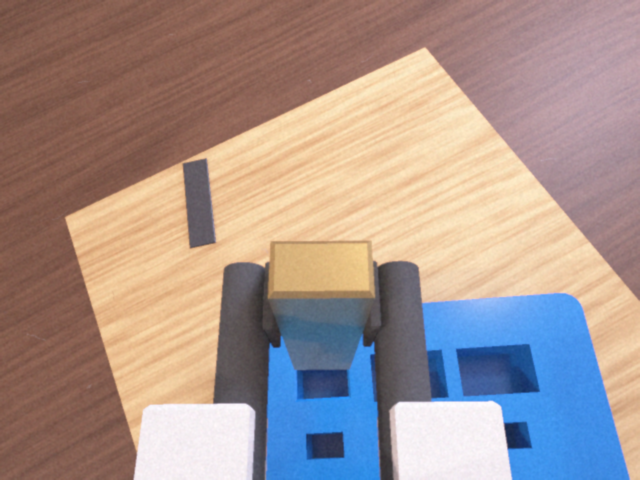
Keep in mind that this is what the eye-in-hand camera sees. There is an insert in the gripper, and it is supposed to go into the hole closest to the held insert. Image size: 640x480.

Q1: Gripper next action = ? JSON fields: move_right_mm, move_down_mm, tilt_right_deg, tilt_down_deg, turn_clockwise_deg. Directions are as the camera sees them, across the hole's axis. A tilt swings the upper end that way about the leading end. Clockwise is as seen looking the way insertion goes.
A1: {"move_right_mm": -4.2, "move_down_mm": 4.8, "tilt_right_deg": -6, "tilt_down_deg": 0, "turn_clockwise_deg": -2}
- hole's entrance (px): (322, 380)
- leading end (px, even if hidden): (321, 353)
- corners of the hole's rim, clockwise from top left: (296, 365), (346, 362), (348, 396), (296, 399)
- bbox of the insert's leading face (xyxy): [297, 340, 346, 367]
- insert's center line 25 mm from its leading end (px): (321, 340)
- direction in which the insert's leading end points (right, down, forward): [0.00, 0.39, 0.92]
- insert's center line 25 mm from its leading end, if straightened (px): (314, 340)
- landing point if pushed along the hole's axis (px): (330, 370)
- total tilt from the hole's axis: 6 deg
